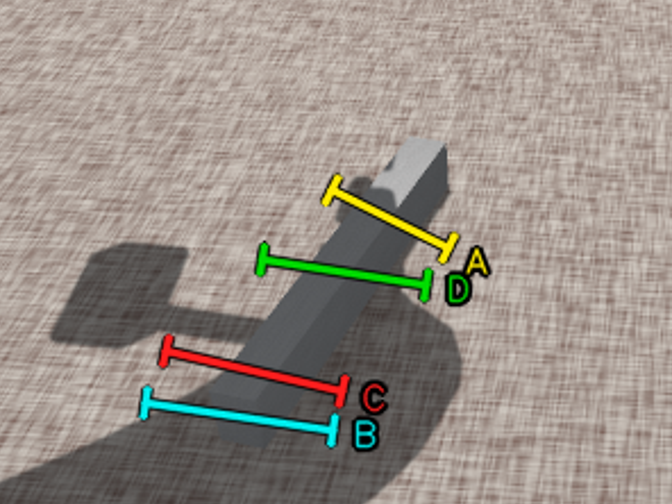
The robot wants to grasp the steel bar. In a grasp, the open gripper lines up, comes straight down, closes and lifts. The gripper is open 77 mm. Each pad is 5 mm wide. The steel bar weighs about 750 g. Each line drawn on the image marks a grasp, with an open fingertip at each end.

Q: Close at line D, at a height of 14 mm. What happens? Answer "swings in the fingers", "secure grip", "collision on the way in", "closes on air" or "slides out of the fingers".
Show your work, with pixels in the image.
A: Open fingertips: (262, 259) and (426, 285)
Way in: clear.
The fingers overlap it by 11 mm from their tips.
Width at the pads: 19 mm
Once gripped, the pads press on it head-on.
Weight: about 750 g
Center of mass: (345, 274), 1 mm horizontally from the middle of where it's gripped
The pads can hold that.
Answer: secure grip
